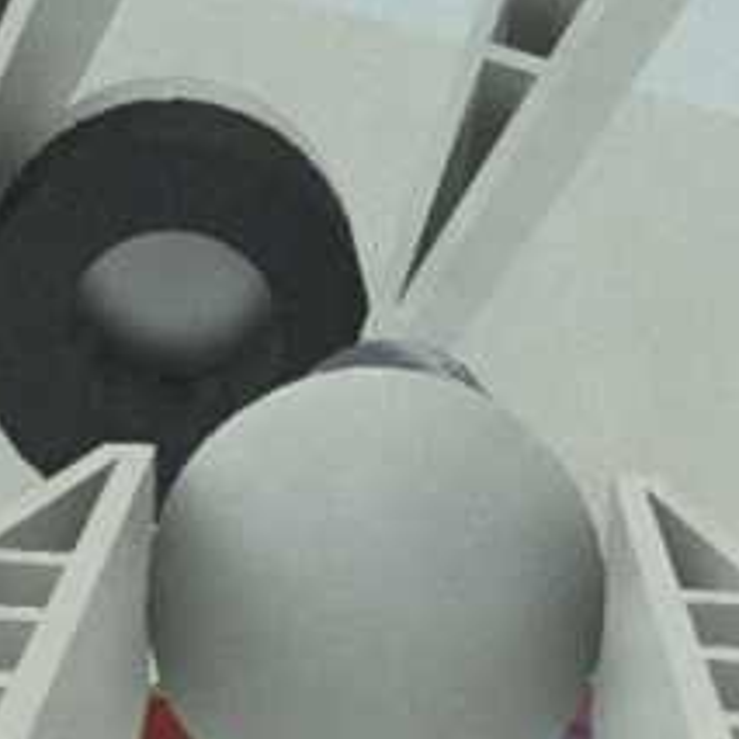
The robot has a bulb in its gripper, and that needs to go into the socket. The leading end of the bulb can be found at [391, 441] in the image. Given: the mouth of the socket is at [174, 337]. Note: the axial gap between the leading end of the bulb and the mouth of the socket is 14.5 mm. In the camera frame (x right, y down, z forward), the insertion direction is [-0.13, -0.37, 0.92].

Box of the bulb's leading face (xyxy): [285, 338, 497, 541]
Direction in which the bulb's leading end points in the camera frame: [-0.04, -0.37, 0.93]
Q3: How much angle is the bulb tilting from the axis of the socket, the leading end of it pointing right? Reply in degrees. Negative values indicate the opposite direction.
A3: 5
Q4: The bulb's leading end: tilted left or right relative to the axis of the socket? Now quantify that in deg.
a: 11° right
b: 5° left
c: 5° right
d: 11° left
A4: c
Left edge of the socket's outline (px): [66, 348]
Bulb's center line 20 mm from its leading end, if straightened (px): [414, 543]
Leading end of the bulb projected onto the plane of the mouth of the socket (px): [377, 379]
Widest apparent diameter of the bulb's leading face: 212 px
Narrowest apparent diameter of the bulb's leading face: 202 px
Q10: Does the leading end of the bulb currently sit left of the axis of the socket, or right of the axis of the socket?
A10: Right
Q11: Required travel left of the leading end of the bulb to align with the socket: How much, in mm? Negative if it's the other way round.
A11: 13.2
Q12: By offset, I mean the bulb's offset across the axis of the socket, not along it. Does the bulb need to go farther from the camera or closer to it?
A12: Closer to the camera, by 4.3 mm.
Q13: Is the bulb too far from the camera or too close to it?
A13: Too far from the camera, by 4.3 mm.
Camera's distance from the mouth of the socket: 19.9 cm
